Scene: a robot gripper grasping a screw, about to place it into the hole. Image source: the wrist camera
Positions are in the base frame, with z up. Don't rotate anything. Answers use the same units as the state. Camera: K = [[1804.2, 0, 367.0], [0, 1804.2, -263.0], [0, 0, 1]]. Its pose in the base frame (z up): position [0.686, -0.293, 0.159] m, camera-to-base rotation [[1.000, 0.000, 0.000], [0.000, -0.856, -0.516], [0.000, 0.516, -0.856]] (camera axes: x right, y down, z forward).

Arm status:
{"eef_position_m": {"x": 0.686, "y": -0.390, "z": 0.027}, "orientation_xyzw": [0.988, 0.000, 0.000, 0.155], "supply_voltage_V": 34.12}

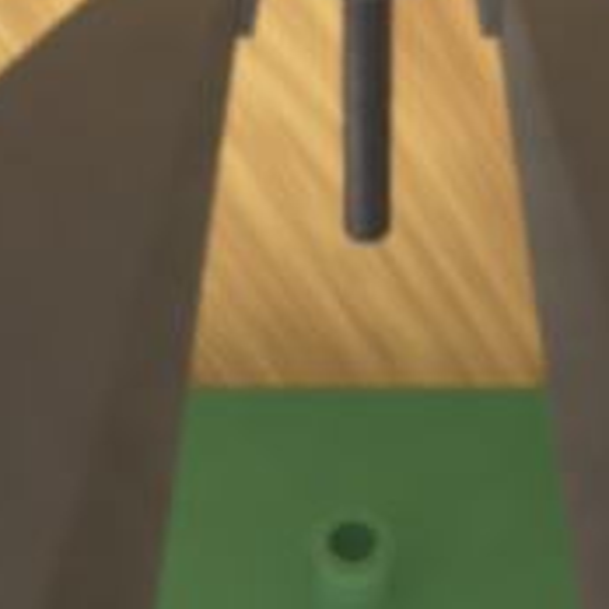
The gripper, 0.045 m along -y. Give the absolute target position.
{"x": 0.686, "y": -0.435, "z": 0.027}
